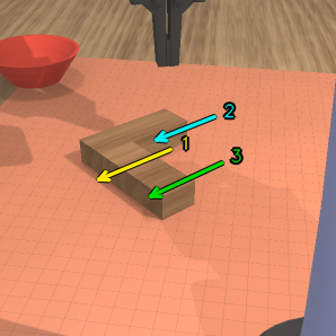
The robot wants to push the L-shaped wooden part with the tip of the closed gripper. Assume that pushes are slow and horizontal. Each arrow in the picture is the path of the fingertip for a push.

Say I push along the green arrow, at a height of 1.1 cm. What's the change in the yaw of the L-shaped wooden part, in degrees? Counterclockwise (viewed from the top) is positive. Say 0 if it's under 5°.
-28
